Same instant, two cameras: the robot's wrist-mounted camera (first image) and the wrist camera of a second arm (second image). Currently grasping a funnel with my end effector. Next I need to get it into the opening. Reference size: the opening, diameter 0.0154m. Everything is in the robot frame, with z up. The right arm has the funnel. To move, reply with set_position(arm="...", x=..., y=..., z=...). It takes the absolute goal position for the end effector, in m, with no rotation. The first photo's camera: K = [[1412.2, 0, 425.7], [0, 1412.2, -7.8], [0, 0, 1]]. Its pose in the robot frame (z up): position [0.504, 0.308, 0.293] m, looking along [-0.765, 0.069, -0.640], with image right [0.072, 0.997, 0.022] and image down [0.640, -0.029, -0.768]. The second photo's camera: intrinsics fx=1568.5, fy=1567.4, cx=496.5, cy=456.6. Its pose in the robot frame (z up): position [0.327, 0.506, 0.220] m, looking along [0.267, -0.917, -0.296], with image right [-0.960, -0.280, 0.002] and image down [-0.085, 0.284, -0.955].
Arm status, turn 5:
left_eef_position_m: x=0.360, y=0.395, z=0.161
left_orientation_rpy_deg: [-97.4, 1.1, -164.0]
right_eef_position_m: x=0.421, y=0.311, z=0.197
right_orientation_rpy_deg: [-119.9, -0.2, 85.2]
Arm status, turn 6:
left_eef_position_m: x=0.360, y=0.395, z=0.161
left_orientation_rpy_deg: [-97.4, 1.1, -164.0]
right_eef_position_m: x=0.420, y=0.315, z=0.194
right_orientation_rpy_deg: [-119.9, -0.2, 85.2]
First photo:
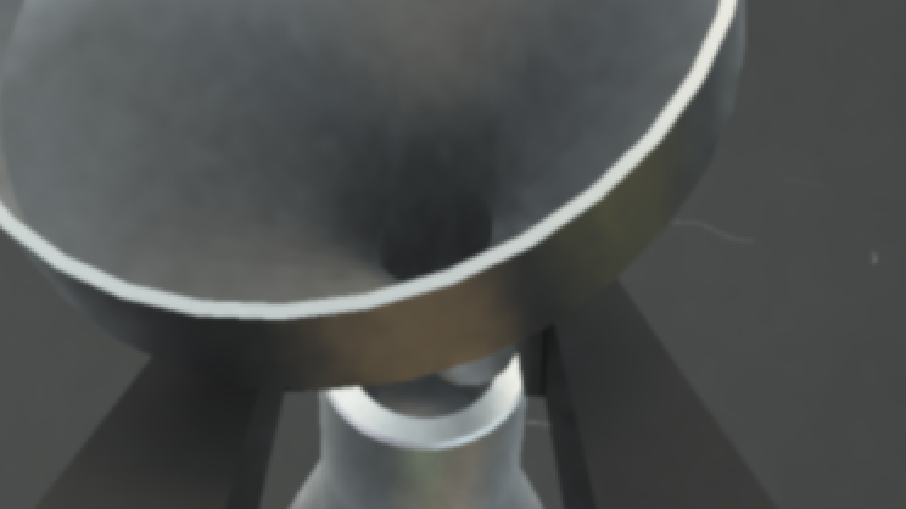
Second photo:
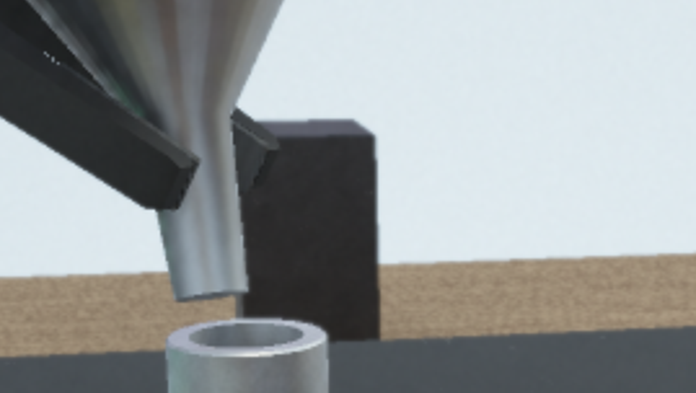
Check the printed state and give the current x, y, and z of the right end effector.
x=0.420, y=0.315, z=0.194

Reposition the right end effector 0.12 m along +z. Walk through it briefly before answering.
Now at x=0.420, y=0.315, z=0.194
Move by x=0.000, y=0.000, z=0.120
x: 0.420 + 0.000 = 0.420
y: 0.315 + 0.000 = 0.315
z: 0.194 + 0.120 = 0.314
So: set_position(arm="right", x=0.420, y=0.315, z=0.314)

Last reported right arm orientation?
[-119.9, -0.2, 85.2]
